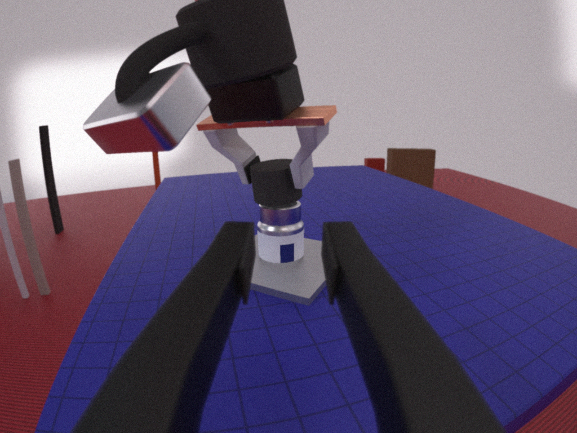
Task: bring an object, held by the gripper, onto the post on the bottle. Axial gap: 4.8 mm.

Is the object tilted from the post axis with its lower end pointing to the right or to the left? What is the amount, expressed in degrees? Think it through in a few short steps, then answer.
Lower end at (278, 197)
20 mm back along its center line: (275, 173)
If it were straight, that would be at (277, 173)
The difference has a component of 2.1 px to the left
At about 1.25 px/mm, that's 2.1 / 1.25 = 1.7 mm
Its top leans asin(1.7 / 20) = 5° that way, so its lower end points to the right
Answer: right, 5°

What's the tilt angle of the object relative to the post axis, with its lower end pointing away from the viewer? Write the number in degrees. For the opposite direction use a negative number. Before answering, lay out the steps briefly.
If it were straight, the object would be seen about 76° from end-on
It's seen about 70° from end-on
Its top leans 76 - 70 = 6° toward the viewer, so its lower end points away from the viewer
Answer: +6
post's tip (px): (280, 203)
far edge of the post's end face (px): (279, 198)
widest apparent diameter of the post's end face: 40 px
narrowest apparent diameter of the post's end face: 11 px
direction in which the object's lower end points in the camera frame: [0.09, 0.91, 0.39]
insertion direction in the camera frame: [0.01, 0.95, 0.31]
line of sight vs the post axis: 75°
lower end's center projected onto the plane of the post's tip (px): (278, 202)
